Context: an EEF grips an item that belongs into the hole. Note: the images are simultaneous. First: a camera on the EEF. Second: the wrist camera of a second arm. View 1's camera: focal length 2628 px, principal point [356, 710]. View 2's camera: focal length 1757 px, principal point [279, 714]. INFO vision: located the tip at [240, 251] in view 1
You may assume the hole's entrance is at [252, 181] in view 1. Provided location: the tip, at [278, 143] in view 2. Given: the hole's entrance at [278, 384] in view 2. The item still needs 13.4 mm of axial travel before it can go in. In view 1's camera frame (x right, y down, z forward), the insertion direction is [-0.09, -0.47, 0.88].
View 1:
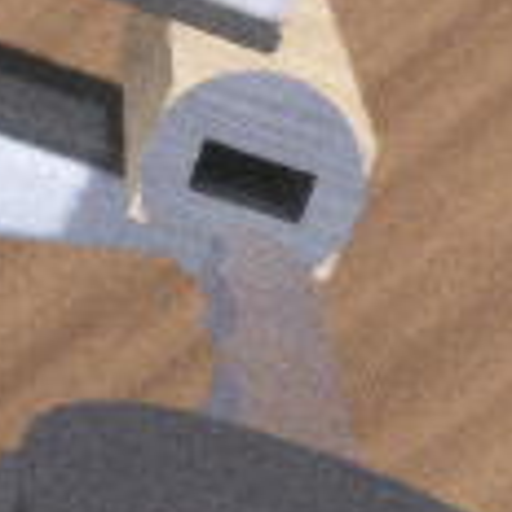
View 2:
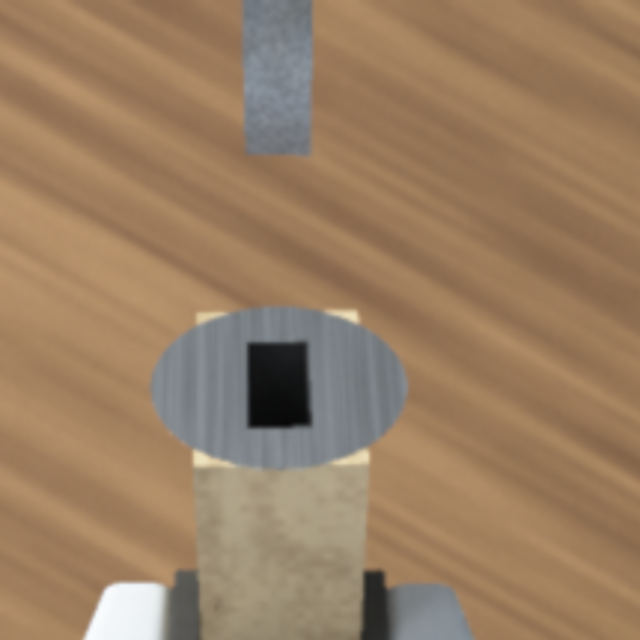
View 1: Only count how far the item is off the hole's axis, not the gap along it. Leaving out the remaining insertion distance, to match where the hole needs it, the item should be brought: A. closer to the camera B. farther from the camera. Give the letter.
B

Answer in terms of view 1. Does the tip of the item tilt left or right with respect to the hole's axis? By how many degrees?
0 deg

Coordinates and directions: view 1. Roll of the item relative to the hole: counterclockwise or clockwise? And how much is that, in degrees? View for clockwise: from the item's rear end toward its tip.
2 deg clockwise

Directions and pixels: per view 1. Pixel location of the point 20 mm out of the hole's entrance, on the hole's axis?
[274, 304]

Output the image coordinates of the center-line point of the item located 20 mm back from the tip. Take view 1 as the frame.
[264, 398]

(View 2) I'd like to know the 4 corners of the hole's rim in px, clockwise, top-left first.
[247, 342], [308, 342], [312, 428], [247, 429]

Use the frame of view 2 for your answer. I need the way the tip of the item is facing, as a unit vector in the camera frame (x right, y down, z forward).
[0.00, 0.66, 0.75]

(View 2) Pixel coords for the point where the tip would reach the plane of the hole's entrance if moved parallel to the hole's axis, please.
[278, 403]

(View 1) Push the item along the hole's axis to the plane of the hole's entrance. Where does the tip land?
[227, 172]

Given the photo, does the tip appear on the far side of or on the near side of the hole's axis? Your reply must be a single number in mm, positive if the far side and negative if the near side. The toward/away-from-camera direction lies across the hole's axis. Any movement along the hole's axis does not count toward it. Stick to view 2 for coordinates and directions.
-1.4

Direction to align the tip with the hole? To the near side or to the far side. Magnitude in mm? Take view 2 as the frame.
1.4 mm to the far side
